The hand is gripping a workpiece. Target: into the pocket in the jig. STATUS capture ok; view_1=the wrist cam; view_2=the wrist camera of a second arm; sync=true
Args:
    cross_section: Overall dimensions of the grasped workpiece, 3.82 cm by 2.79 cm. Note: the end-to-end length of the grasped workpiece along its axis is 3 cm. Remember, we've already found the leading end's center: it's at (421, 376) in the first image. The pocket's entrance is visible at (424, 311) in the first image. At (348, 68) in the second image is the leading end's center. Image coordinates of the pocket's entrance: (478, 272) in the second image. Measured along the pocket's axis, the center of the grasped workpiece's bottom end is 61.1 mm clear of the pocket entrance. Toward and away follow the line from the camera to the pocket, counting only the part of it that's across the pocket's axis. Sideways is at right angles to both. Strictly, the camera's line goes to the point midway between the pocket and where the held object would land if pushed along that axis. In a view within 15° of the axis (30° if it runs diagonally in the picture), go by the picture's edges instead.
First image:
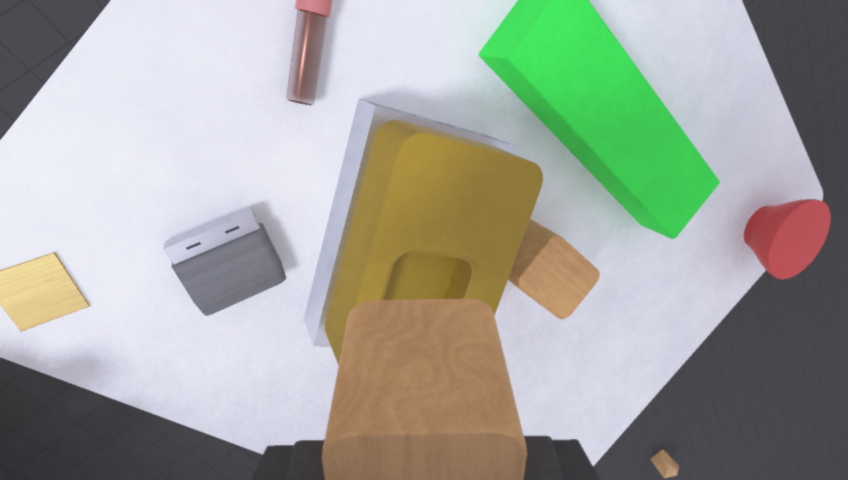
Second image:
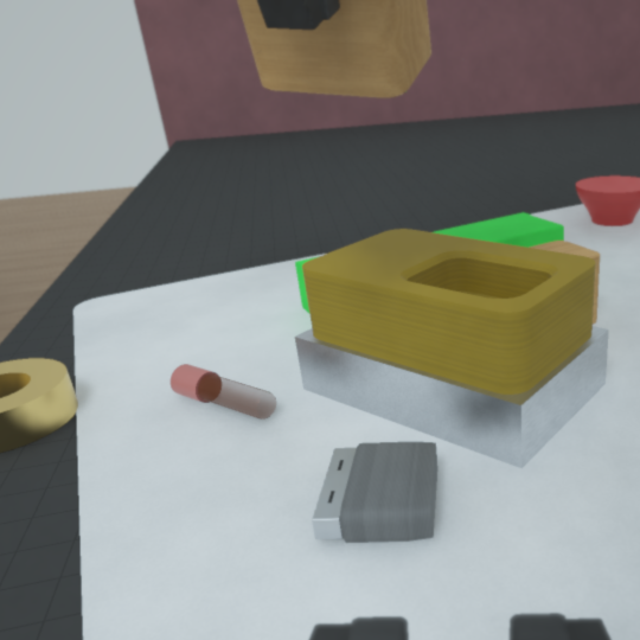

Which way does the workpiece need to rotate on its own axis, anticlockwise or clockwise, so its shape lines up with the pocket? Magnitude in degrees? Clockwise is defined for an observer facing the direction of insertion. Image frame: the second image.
Clockwise, 19 deg
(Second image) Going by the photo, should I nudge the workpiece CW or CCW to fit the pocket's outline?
Nudge it 19° CW.
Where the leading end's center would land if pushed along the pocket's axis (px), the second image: (373, 295)
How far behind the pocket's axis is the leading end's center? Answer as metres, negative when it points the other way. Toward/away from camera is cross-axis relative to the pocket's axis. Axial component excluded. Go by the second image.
-0.015
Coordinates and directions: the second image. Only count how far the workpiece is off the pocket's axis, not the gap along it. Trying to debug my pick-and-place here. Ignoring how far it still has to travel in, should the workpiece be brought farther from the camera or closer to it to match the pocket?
Farther
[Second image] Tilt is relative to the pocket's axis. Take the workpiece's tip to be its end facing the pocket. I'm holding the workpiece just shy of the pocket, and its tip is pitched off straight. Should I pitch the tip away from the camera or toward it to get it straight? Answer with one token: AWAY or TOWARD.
TOWARD
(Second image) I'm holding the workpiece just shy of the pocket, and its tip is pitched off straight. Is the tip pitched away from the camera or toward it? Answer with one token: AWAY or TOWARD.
AWAY
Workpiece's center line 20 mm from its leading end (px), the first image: (423, 461)
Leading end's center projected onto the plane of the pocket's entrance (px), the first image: (347, 257)
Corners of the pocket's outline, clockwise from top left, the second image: (398, 276), (454, 250), (559, 267), (508, 299)
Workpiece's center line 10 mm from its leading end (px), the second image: (340, 27)
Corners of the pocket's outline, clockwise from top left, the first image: (400, 251), (479, 263), (444, 363), (367, 360)
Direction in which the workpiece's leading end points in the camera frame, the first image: [-0.02, -0.47, 0.88]
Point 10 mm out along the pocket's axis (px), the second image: (477, 241)
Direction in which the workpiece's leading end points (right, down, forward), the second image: [0.06, 0.67, 0.74]
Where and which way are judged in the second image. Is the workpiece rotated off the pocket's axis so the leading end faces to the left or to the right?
Right
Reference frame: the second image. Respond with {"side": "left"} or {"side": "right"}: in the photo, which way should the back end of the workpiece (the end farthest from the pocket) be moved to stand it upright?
{"side": "right"}
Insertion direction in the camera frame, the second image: [0.05, 0.90, 0.44]
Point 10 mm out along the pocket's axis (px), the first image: (435, 326)
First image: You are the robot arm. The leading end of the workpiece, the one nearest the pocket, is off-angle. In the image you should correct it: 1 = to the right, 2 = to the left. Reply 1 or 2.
2
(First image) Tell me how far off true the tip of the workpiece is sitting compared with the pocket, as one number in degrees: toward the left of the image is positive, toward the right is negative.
-21°
